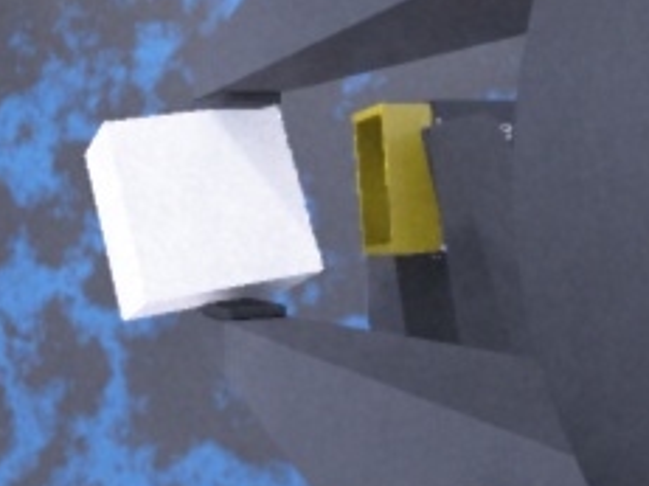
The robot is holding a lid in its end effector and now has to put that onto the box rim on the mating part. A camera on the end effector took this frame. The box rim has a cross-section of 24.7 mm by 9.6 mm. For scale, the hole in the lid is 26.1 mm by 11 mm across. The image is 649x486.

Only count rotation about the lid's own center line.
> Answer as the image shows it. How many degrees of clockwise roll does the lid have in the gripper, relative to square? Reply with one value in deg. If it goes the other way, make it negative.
-17
